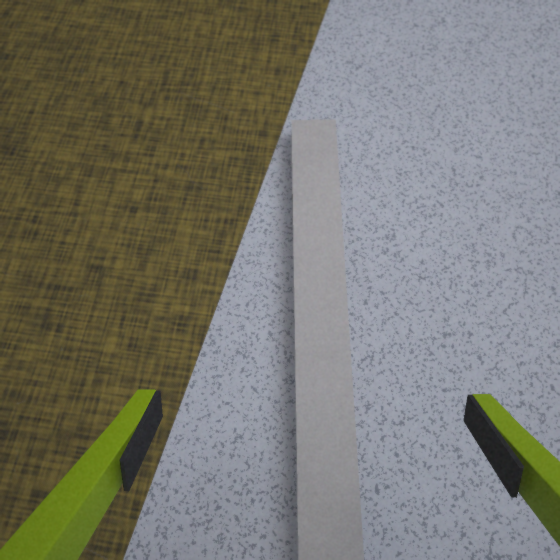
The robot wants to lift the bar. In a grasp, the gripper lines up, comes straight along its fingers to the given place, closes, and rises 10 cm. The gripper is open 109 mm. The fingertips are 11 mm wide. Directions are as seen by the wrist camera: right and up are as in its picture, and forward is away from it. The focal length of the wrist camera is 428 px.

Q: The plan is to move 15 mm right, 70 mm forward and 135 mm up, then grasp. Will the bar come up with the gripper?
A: No.

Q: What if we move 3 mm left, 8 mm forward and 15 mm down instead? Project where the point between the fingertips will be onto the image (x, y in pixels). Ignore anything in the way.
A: [303, 438]

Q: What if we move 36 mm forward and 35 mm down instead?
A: [306, 460]
